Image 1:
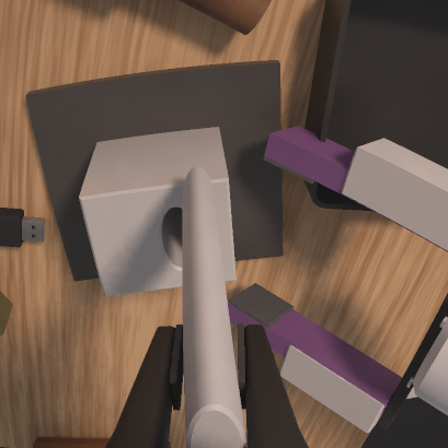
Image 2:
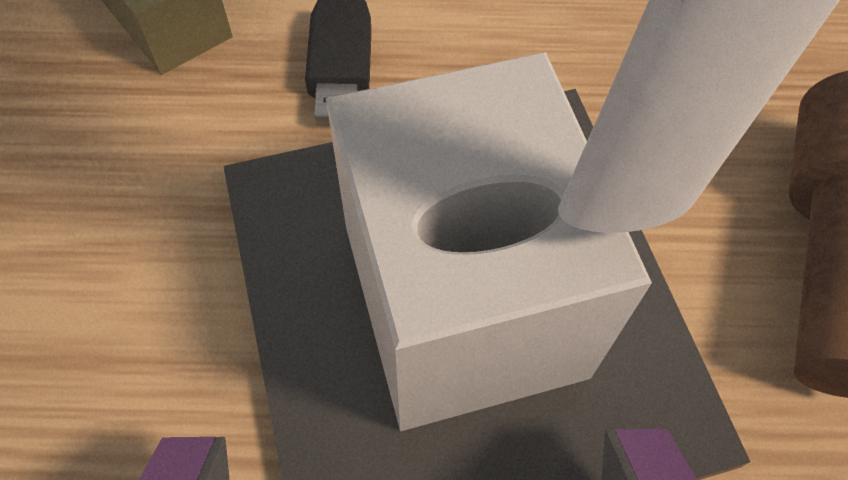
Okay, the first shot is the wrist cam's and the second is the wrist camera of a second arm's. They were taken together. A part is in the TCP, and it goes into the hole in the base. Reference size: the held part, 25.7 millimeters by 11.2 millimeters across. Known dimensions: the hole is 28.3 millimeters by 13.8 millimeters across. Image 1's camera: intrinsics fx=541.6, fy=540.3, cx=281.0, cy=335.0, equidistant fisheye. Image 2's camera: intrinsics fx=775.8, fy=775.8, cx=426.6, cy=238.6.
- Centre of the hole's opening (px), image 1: (179, 239)
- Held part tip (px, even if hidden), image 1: (198, 199)
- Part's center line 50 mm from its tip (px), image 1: (202, 272)
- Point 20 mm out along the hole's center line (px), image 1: (180, 269)
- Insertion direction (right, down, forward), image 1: [-0.16, -0.67, 0.72]
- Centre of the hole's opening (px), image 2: (490, 213)
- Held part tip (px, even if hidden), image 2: (626, 205)
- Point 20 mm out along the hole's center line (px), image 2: (501, 152)
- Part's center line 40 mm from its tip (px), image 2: (720, 42)
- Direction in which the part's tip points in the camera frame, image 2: [-0.09, 0.50, 0.86]
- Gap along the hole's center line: 0.86 cm
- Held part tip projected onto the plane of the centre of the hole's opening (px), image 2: (615, 229)
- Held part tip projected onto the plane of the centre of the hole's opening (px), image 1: (197, 188)

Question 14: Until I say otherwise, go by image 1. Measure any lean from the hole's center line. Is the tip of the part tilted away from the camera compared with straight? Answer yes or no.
yes

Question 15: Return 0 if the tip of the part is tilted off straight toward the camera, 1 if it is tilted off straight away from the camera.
1

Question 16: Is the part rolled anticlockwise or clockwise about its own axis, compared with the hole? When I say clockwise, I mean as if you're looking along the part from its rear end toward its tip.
Clockwise

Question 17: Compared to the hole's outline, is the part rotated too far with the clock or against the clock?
with

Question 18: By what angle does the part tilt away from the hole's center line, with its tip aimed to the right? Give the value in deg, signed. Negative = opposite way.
1

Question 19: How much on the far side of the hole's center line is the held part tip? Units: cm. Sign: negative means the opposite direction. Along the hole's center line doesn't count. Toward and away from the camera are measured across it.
-2.19

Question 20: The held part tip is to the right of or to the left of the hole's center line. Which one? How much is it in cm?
Right, 0.77 cm
